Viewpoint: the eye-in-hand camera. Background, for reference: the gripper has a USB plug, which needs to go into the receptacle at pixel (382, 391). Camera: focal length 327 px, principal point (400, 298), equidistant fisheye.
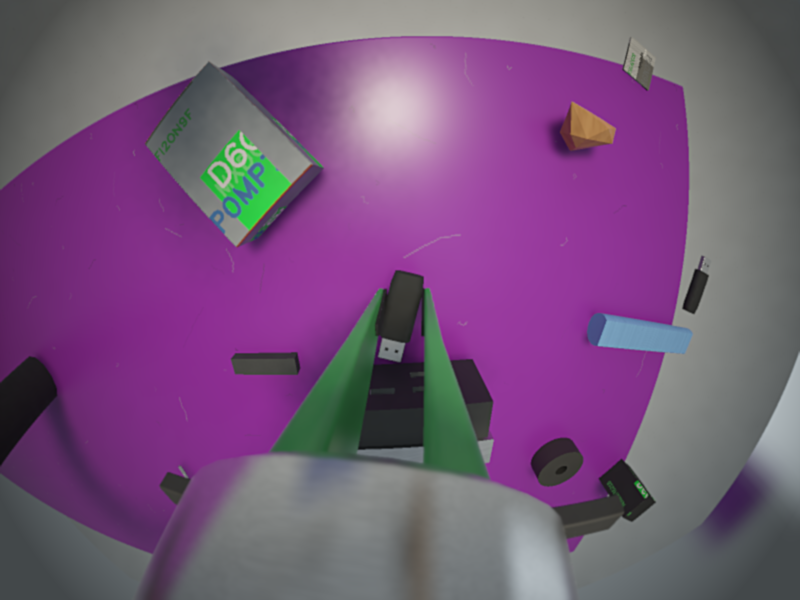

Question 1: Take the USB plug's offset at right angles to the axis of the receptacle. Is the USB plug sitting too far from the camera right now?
Yes

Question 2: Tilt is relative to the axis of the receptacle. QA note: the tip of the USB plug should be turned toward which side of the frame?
Right

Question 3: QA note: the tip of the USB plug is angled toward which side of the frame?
Left

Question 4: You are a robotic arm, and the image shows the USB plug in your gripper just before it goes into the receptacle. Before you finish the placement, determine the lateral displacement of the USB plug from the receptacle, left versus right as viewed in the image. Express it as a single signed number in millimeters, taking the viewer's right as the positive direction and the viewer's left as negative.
+4.8 mm

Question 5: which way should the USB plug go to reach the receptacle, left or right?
left

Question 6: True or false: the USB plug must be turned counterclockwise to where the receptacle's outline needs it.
True

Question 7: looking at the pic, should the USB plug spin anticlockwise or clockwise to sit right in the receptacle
anticlockwise

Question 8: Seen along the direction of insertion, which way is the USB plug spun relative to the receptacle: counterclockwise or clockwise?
It's spun clockwise.

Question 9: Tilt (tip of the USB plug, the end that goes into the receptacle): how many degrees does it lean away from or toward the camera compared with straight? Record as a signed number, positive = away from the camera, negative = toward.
-3°
